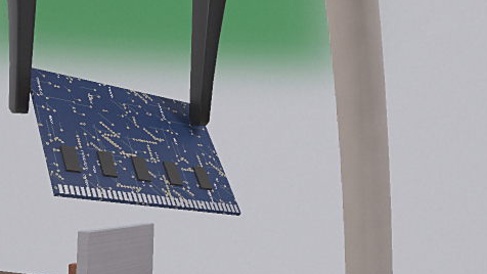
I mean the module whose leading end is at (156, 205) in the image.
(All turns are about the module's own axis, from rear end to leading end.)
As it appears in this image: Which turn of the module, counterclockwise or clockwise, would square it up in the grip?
counterclockwise
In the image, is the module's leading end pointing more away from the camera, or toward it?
toward
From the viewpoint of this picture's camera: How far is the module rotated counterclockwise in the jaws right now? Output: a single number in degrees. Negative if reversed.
-10
